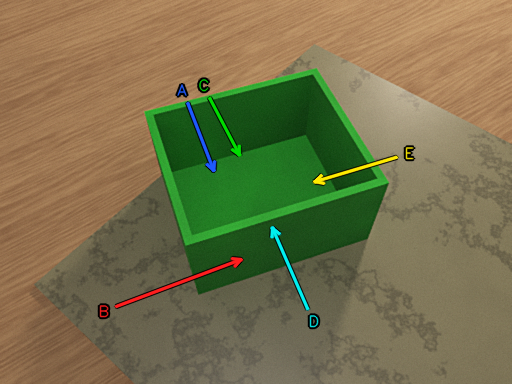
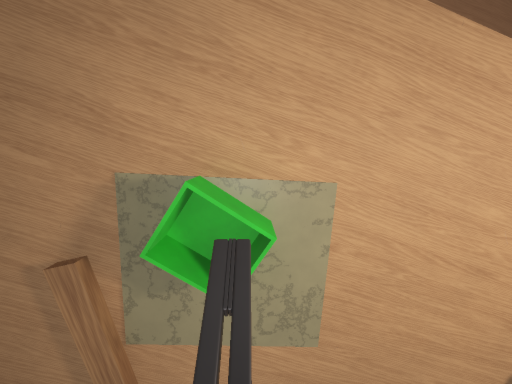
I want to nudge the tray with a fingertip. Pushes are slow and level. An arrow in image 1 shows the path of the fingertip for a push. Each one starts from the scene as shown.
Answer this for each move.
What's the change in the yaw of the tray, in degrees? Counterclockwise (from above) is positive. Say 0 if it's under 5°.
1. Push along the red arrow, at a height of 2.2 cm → 20
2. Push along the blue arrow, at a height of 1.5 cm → 20
